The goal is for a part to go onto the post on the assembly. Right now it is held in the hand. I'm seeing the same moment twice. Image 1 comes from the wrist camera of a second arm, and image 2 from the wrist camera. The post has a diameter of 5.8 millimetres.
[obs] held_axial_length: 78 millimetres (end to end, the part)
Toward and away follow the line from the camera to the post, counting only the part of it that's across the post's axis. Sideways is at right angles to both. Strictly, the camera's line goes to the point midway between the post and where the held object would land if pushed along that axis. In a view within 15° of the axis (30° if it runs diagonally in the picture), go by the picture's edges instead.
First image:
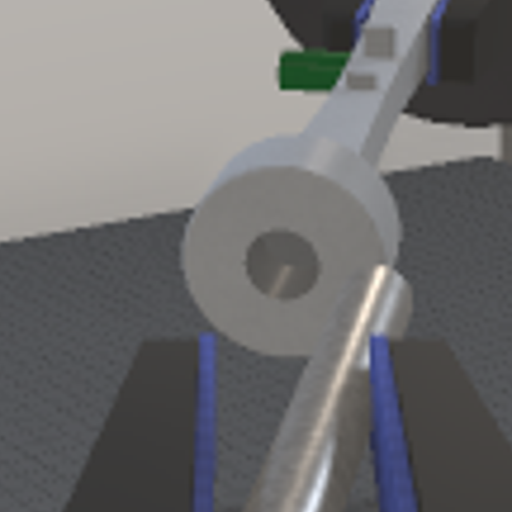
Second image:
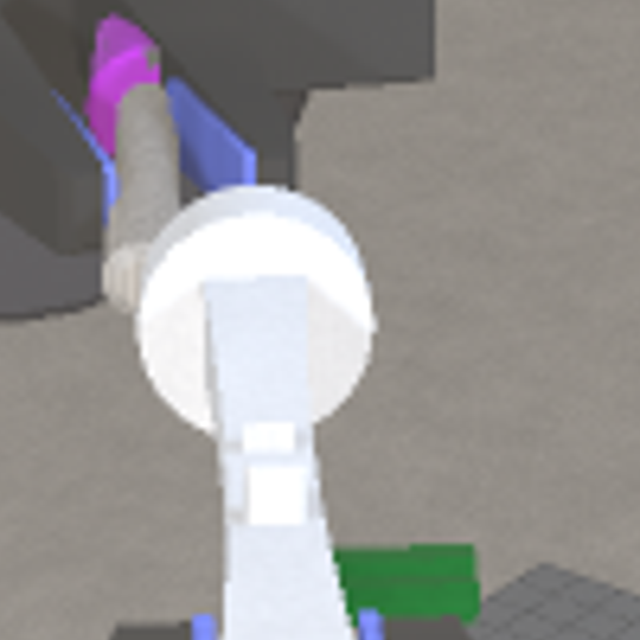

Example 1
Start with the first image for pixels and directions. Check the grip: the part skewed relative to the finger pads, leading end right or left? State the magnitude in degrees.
0 degrees
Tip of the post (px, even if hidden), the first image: [378, 294]
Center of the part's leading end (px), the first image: [282, 265]
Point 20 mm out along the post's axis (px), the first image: [412, 206]
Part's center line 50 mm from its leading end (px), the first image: [375, 86]
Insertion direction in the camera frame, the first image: [-0.24, 0.42, -0.87]
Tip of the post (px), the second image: [140, 284]
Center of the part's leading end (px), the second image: [252, 295]
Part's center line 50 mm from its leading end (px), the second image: [275, 557]
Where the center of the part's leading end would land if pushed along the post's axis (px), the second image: [250, 279]
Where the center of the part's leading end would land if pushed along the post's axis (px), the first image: [272, 284]
